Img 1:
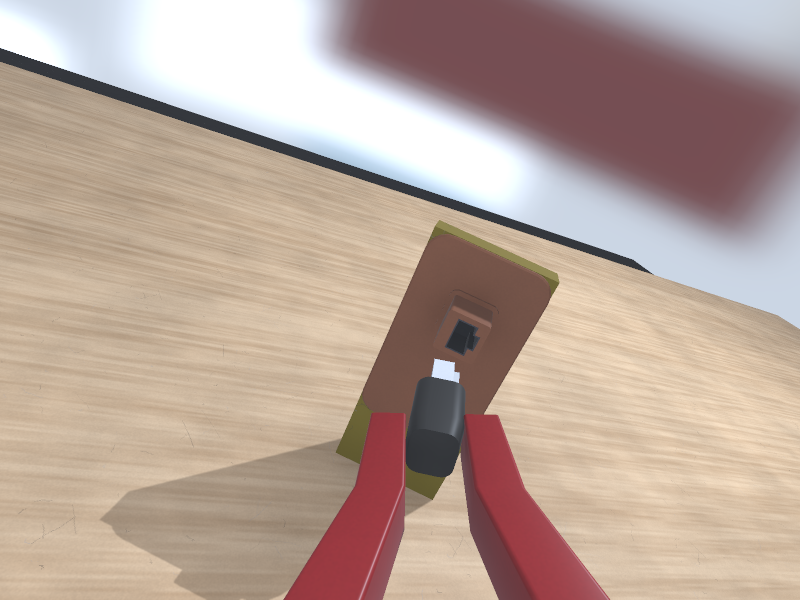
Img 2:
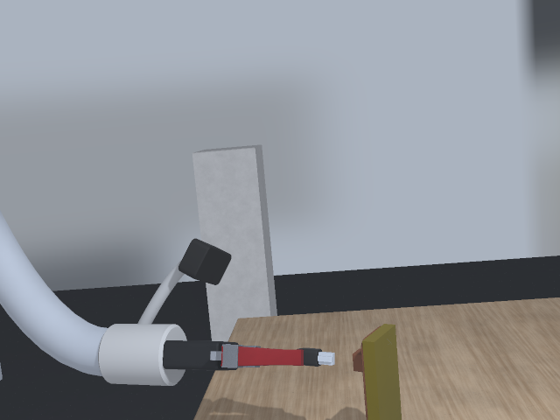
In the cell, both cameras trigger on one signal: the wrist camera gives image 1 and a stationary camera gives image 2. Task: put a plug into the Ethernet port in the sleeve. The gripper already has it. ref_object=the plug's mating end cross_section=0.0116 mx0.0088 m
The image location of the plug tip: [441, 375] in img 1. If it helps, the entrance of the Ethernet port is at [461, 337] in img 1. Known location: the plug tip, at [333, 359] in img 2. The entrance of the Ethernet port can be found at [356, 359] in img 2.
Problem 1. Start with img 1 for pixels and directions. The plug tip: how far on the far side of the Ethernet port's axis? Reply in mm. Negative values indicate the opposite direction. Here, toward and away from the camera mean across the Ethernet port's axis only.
2.6

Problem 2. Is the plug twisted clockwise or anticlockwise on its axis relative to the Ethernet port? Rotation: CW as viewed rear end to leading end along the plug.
Anticlockwise

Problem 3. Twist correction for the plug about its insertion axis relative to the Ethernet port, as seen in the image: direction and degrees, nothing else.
clockwise 13°

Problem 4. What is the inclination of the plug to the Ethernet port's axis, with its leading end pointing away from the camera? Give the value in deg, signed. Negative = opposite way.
-1

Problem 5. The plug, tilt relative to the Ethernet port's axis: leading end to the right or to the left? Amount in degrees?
Left, 5 degrees

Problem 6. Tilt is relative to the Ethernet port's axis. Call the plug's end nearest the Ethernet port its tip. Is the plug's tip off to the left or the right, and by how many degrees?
The left, 5°

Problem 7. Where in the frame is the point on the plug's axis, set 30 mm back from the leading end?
[434, 432]

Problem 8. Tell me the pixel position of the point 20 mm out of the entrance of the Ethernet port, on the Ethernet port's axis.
[454, 362]

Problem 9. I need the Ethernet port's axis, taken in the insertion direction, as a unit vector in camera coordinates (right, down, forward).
[0.22, -0.35, 0.91]

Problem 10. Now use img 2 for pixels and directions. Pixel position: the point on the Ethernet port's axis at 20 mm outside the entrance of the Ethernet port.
[337, 357]

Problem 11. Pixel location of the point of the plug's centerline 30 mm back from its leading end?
[305, 356]

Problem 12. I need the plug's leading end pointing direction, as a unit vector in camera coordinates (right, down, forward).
[0.90, -0.02, -0.44]

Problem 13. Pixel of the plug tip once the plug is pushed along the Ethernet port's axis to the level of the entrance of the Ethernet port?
[357, 361]

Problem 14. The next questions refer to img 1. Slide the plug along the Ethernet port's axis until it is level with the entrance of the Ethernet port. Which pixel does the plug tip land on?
[451, 341]
